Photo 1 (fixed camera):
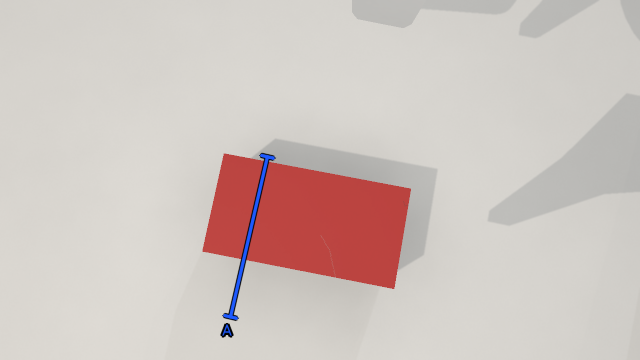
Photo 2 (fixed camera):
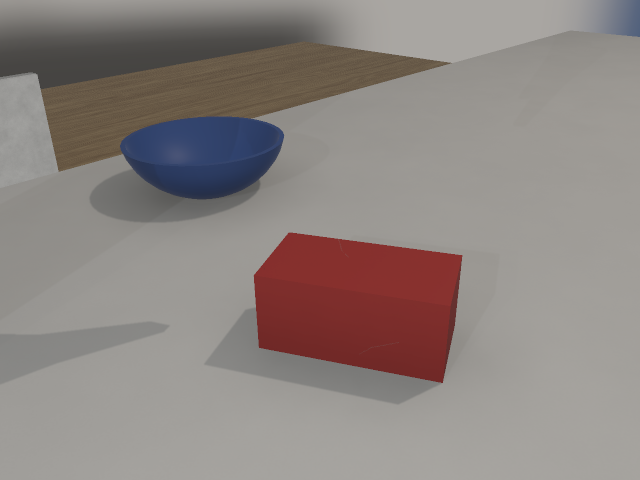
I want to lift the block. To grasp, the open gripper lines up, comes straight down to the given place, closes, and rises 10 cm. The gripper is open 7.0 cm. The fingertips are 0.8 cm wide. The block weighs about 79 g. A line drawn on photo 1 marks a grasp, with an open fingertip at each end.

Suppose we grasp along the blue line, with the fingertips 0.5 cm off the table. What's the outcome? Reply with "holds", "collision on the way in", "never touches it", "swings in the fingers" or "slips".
holds
